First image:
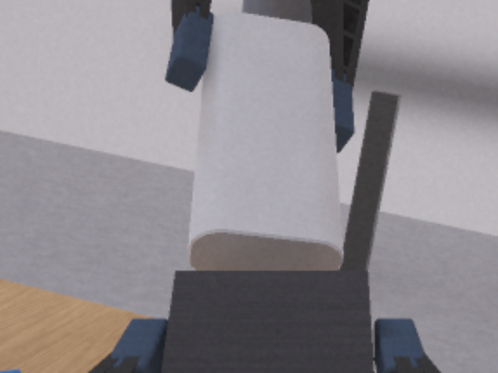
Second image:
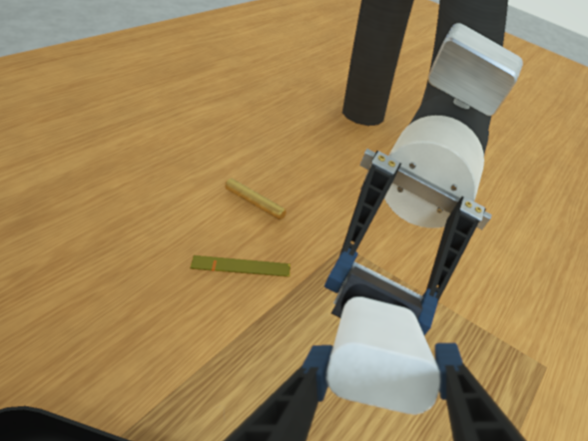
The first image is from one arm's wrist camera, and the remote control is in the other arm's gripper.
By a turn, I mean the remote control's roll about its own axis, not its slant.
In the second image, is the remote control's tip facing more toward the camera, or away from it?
away

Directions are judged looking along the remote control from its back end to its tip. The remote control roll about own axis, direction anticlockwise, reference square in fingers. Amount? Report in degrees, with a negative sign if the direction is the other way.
-16

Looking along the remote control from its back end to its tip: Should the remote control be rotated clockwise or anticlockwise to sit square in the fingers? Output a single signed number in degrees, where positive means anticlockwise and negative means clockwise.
16
